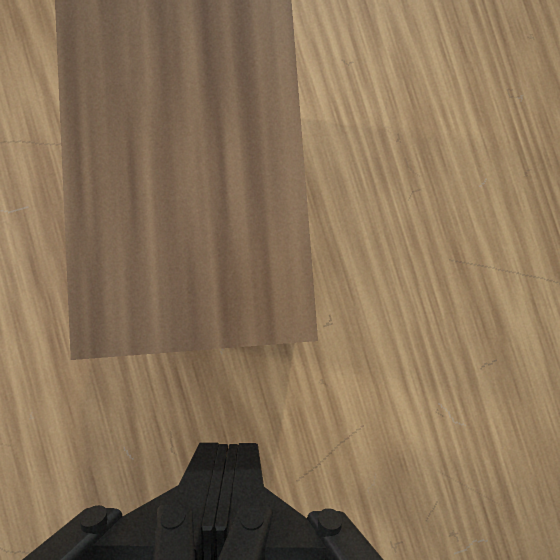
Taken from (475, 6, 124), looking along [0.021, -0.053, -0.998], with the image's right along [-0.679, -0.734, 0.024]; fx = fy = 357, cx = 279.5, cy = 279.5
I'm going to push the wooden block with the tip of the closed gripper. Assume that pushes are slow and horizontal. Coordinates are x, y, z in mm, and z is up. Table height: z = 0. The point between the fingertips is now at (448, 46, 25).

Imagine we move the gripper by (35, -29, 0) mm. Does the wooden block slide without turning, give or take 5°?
Yes
